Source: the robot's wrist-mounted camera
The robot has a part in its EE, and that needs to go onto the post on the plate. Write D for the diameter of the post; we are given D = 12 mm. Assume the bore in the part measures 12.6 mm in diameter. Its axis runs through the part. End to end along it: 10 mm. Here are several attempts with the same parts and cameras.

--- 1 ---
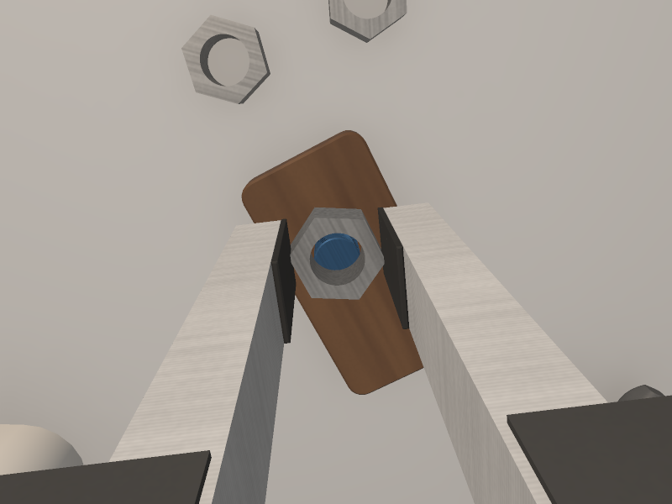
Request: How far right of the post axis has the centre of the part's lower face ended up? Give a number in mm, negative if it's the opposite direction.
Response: -0.1
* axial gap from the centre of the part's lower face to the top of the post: 1.5 mm

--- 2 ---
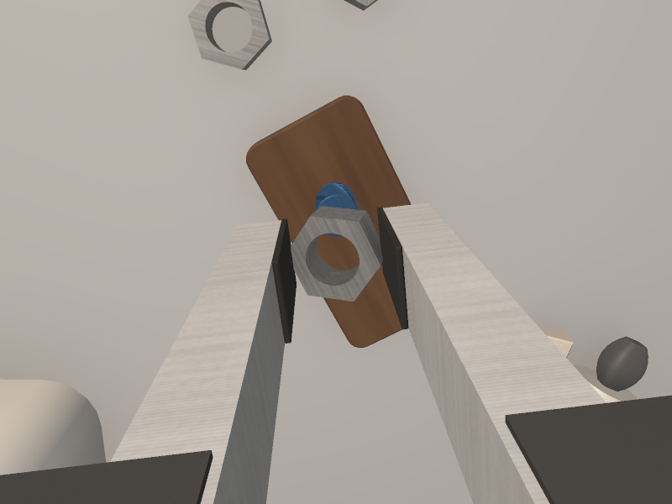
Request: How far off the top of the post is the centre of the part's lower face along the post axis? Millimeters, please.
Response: Hard to tell from nearly end-on: probably 11 to 26 mm. A look from the side would help.
